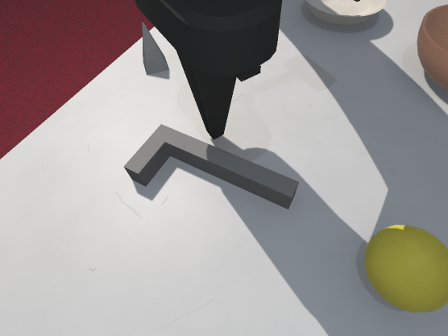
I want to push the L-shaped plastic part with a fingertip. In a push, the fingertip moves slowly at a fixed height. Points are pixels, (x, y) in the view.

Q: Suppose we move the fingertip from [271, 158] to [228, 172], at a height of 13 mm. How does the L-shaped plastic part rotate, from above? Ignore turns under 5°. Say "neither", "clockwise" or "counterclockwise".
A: clockwise
